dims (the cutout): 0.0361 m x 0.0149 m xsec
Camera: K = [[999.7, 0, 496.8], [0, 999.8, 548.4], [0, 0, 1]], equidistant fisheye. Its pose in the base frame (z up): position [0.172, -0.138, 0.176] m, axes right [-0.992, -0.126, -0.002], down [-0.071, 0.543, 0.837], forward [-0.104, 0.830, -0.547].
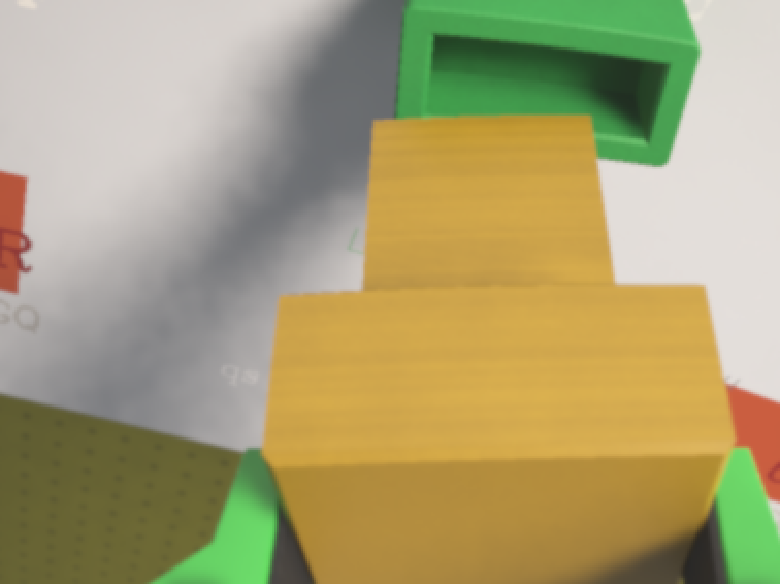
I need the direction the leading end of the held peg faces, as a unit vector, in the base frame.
[0.05, -0.11, -0.99]
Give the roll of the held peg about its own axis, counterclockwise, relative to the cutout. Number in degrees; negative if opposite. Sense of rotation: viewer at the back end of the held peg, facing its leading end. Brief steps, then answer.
Across its leading end, its midline runs from [376, 149] to [587, 144]
Matched to the cutout, that would run from [376, 140] to [586, 154]
So it's rolled about 7° counterclockwise
Final answer: +7
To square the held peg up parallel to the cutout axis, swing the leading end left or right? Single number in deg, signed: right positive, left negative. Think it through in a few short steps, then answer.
Leading end at [482, 145]
50 mm back along its center line: [492, 401]
If it were straight, that would be at [477, 371]
The difference has a component of 13.9 px right
At about 7.96 px/mm, that's 13.9 / 7.96 = 1.7 mm
Its back end leans asin(1.7 / 50) = 2° that way, so its leading end points left
Final answer: +2
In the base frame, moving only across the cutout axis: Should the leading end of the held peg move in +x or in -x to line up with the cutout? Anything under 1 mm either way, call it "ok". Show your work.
Move right ≈ 9.8 mm, along [-0.99, -0.15, 0.00]
Move away from the camera ≈ -7.4 mm, along [-0.15, 0.99, 0.00]
x: 9.8 × -0.99 + -7.4 × -0.15 = -8.6 mm
Final answer: -x
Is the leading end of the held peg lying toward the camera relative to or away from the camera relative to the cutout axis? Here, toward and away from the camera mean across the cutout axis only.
Away
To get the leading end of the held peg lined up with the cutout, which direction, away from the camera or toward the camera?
Toward
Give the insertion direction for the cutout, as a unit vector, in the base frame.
[0.00, 0.00, -1.00]
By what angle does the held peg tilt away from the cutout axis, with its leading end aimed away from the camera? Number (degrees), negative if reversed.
-7
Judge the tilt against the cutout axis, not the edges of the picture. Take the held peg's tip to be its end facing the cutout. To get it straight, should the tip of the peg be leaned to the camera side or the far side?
Lean it 7° to the far side.
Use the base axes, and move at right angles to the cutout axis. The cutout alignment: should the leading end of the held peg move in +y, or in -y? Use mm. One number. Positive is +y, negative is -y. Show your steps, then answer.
Move right ≈ 9.8 mm, along [-0.99, -0.15, 0.00]
Move away from the camera ≈ -7.4 mm, along [-0.15, 0.99, 0.00]
y: 9.8 × -0.15 + -7.4 × 0.99 = -8.8 mm
Final answer: -8.8
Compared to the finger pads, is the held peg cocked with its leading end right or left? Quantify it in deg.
Left, 2°
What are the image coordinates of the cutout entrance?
[543, 89]
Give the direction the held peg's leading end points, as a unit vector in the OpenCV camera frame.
[-0.04, -0.89, 0.45]
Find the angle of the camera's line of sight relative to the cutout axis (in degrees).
31°
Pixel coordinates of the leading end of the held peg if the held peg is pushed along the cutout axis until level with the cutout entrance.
[482, 128]
